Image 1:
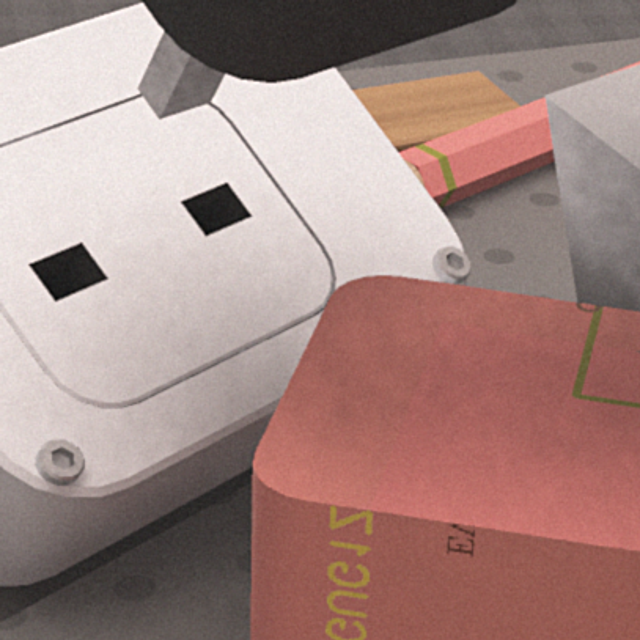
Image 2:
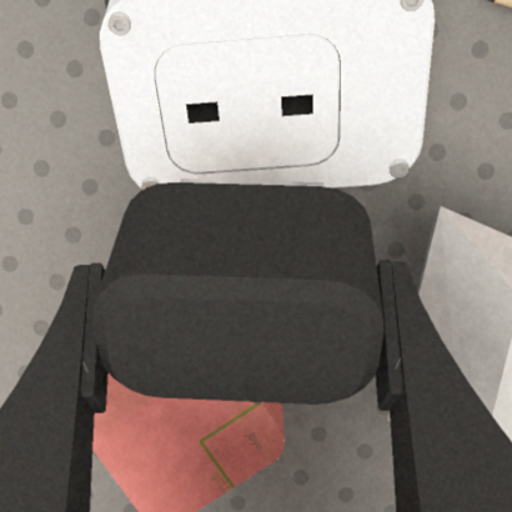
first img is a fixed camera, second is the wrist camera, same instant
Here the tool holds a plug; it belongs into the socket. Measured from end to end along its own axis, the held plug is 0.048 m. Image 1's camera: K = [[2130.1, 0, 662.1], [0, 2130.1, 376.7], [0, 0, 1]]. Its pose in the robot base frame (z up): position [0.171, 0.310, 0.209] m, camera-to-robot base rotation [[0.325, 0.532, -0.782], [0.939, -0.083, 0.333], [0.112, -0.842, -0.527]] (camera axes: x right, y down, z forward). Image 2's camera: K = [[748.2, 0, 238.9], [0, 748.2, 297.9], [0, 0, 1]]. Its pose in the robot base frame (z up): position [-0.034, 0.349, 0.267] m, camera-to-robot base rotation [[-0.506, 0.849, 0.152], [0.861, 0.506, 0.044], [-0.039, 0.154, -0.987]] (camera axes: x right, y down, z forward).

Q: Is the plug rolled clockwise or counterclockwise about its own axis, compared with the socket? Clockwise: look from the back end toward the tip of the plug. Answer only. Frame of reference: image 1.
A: clockwise
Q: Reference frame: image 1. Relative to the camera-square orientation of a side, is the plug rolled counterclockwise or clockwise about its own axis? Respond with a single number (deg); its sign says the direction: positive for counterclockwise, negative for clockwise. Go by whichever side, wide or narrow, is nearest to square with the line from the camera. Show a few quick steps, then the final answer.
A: Across its tip, its midline runs from [249, 56] to [270, 86]
Square to the camera, that would run from [242, 61] to [277, 80]
So it's rolled about 35° clockwise
Final answer: -35
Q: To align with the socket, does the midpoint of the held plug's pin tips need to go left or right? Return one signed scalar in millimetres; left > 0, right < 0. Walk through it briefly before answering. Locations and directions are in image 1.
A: Tip at [260, 71], socket at [145, 239]
Gap along the axis ≈ 32.7 mm
Pushed straight in, it lands at [141, 236]
Its miss has a component of 4.9 px left
Scale that way ≈ 9.03 px/mm
Offset = 4.9 / 9.03 = 0.5 mm
Final answer: -0.5
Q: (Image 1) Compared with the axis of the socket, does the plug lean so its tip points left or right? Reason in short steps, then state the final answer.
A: Tip at [260, 71]
10 mm back along its center line: [292, 10]
If it were straight, that would be at [301, 13]
The difference has a component of 9.4 px left
At about 10.3 px/mm, that's 9.4 / 10.3 = 0.9 mm
Its back end leans asin(0.9 / 10) = 5° that way, so its tip points right
Final answer: right
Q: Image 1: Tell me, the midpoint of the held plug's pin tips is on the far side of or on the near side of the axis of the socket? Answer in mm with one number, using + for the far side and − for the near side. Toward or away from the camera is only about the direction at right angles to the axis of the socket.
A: 0.1
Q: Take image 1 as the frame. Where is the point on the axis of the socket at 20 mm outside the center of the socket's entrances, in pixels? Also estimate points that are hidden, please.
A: [215, 142]
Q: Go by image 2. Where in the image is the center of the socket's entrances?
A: [250, 109]
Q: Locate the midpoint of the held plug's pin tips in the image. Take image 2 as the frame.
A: [252, 188]
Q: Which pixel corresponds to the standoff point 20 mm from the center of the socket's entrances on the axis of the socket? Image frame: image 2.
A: [251, 155]
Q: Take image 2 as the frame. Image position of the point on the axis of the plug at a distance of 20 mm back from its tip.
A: [246, 245]
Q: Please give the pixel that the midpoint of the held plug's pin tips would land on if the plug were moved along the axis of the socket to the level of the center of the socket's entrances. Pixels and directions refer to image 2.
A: [249, 107]
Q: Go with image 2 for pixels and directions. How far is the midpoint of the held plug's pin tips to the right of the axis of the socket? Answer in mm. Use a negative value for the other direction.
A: -0.2
